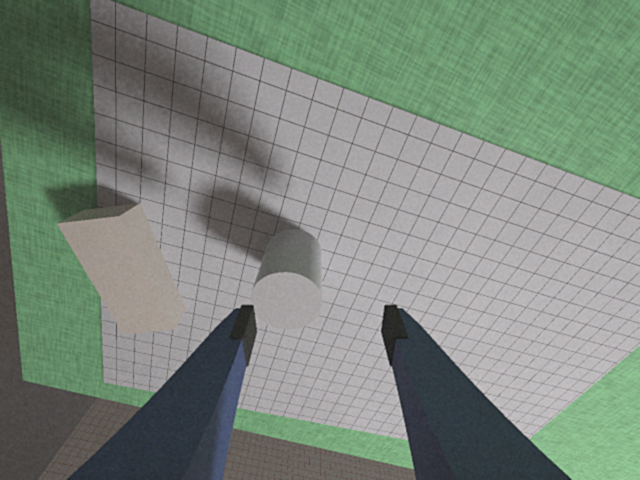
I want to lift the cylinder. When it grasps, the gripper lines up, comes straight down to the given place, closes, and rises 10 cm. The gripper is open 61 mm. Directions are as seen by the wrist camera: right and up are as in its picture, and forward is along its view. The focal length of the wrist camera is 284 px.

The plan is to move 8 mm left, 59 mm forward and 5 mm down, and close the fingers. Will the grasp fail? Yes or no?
Yes

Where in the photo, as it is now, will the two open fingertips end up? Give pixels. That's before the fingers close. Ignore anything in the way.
(264, 302) and (352, 302)

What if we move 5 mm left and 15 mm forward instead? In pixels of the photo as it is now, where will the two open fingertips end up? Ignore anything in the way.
(252, 311) and (366, 310)

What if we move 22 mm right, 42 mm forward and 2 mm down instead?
(305, 303) and (401, 302)
